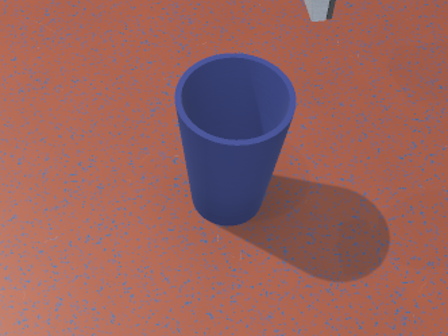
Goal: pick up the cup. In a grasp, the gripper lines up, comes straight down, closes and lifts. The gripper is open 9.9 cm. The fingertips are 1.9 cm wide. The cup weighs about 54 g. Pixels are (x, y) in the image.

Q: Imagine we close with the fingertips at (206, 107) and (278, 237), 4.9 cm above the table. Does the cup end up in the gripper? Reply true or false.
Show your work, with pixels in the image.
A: Way in: clear.
The fingers overlap it by 4.7 cm from their tips.
Width at the pads: 5.7 cm
Once gripped, the pads press on it about 5° from head-on.
Weight: about 54 g
Center of mass: (230, 152), 0.2 cm horizontally from the middle of where it's gripped
The pads can hold that.
Answer: true
